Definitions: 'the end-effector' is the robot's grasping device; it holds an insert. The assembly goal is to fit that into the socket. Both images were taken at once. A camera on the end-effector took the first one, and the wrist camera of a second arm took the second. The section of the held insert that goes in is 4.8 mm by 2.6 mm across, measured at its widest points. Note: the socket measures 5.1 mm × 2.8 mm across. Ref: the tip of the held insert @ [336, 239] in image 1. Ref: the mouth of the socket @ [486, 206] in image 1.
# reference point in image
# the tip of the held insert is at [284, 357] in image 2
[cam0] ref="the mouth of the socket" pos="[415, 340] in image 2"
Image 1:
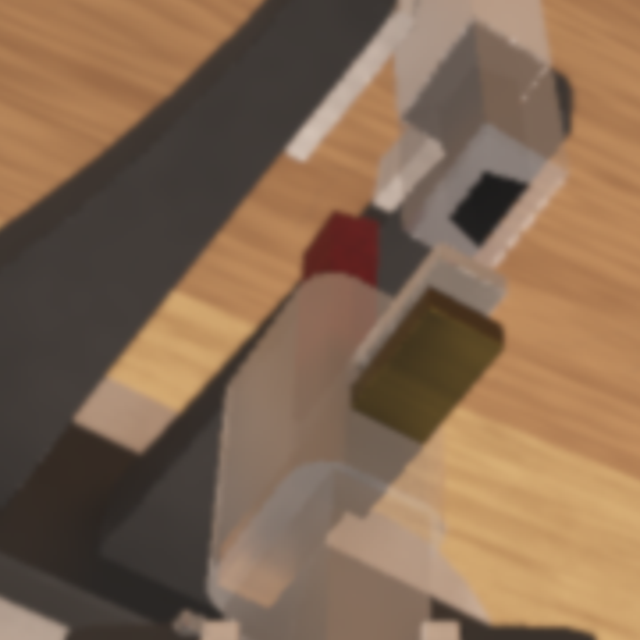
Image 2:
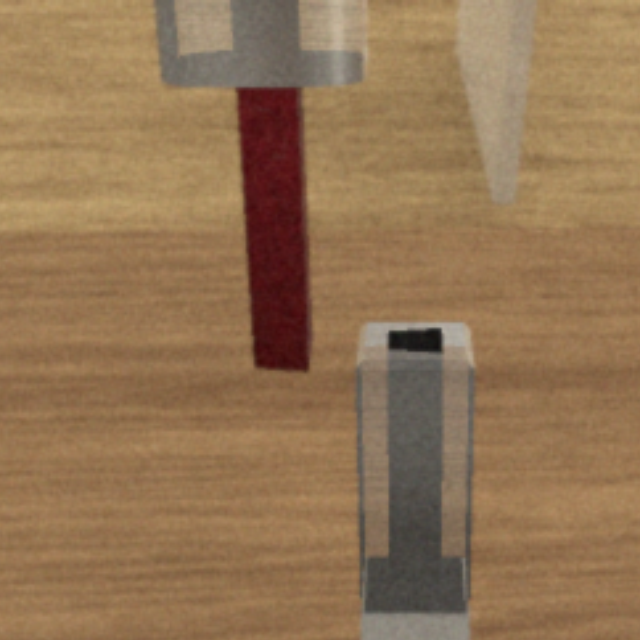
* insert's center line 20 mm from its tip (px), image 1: [328, 464]
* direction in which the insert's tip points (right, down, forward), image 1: [0.03, -0.72, 0.70]
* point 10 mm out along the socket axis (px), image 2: [415, 125]
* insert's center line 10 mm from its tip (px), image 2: [271, 126]
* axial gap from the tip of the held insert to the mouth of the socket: 1 mm
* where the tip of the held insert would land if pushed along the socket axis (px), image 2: [284, 372]
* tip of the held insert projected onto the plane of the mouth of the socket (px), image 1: [336, 233]
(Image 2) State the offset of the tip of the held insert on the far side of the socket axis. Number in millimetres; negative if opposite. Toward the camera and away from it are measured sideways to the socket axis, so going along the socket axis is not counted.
-6
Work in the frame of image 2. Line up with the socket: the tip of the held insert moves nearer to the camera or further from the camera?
further
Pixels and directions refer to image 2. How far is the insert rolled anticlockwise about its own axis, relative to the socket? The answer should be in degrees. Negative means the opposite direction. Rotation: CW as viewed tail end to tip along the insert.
+1
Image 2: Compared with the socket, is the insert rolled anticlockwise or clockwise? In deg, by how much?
1 degree anticlockwise
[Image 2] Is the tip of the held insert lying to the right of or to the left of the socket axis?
left
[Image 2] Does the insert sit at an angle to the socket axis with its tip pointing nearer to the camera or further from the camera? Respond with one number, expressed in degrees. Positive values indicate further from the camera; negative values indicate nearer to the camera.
+2
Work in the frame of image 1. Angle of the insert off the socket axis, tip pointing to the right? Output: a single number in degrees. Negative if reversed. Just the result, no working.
+1
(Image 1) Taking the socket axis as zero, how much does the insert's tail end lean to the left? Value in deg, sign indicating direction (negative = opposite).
+1
